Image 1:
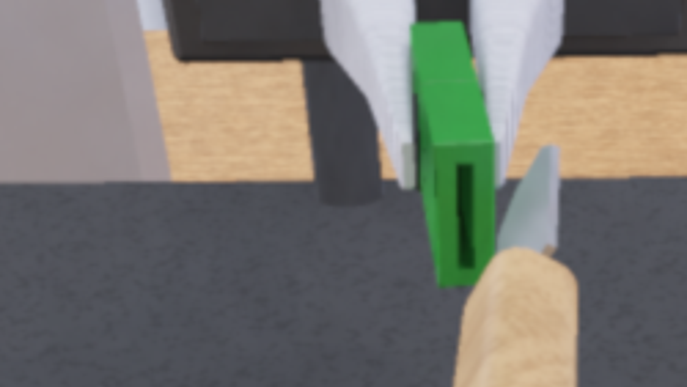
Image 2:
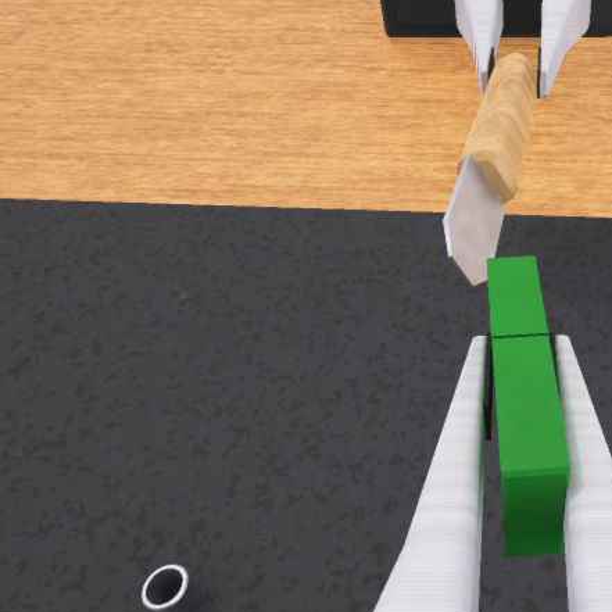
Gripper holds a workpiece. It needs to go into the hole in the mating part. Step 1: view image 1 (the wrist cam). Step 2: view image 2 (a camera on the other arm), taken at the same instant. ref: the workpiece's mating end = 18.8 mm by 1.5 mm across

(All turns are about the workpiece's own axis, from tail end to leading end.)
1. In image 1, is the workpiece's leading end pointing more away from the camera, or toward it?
away
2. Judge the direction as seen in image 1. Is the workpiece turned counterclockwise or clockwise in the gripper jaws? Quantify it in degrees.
28° clockwise
